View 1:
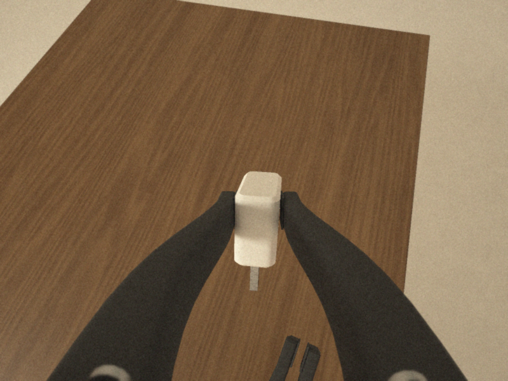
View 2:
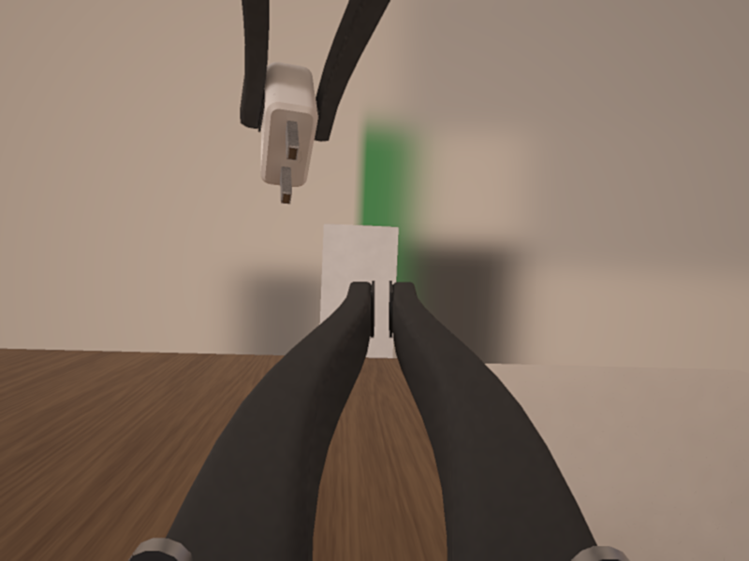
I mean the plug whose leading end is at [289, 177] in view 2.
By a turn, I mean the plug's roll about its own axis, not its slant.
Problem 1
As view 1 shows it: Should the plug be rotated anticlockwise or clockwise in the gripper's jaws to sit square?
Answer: Anticlockwise
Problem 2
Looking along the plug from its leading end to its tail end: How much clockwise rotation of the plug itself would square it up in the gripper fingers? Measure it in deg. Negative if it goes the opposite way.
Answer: 5
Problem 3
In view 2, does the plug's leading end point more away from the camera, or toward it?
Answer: Toward
